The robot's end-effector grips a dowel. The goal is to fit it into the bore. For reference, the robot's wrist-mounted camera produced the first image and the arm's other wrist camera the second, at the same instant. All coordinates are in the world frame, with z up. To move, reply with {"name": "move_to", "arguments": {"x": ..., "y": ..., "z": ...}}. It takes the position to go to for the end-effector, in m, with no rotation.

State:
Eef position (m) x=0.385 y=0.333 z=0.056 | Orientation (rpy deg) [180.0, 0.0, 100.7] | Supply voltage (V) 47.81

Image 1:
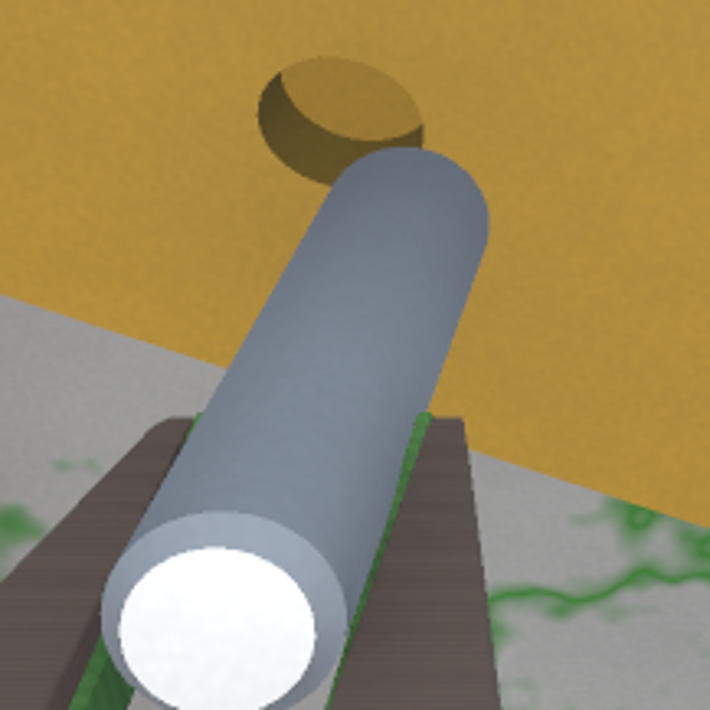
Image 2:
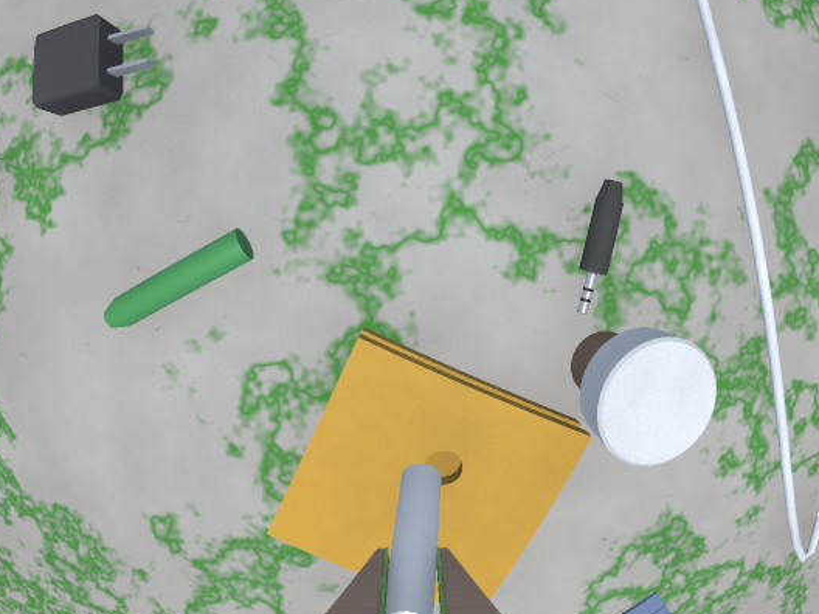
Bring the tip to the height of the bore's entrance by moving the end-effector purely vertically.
{"name": "move_to", "arguments": {"x": 0.385, "y": 0.333, "z": 0.048}}

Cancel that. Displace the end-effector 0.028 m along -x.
{"name": "move_to", "arguments": {"x": 0.357, "y": 0.333, "z": 0.056}}
